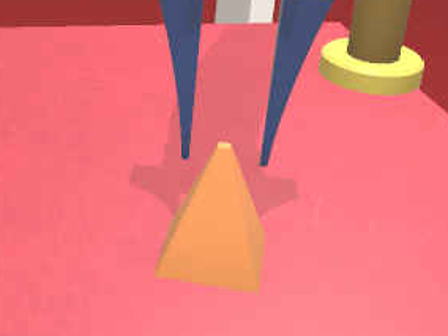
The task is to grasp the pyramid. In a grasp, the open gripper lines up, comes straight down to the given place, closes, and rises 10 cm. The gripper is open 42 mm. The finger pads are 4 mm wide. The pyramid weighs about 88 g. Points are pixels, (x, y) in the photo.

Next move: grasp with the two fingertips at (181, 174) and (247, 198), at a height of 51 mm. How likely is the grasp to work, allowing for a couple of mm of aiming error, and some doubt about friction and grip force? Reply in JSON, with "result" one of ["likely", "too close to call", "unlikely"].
{"result": "too close to call"}
